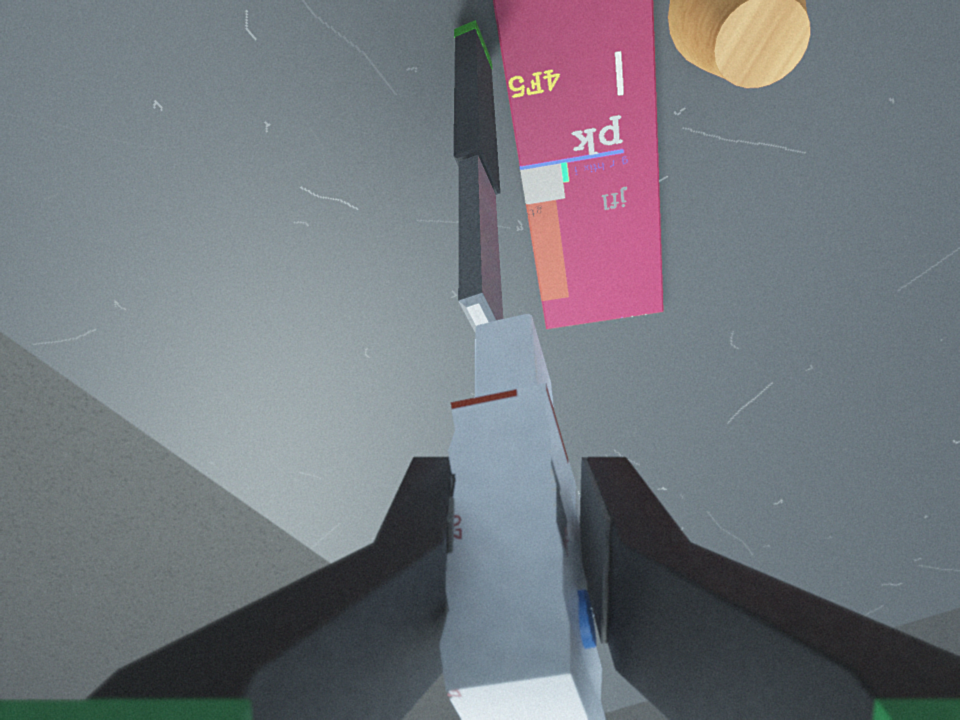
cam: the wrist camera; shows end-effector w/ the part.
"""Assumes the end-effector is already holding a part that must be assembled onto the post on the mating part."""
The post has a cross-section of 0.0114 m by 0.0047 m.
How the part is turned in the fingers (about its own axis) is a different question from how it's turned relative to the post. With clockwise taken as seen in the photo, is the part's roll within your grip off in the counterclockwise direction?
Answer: Yes

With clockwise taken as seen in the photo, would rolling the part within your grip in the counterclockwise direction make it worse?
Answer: Yes

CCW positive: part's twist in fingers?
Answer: +15°

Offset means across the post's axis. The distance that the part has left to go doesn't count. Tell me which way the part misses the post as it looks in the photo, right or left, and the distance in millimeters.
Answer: Right, 5.4 millimeters

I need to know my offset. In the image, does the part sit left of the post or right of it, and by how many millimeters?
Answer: Right of it, 5.4 mm

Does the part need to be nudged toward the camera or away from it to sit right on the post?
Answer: Away from it

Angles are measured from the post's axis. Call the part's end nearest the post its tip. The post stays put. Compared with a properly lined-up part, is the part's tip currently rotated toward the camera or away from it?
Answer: The tip is rotated 3° away from the camera.

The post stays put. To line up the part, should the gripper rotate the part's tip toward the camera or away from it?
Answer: Rotate the tip 3° toward the camera.

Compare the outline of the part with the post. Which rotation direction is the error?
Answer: Clockwise

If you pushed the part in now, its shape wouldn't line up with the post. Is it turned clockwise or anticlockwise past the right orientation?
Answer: It's turned clockwise past it.
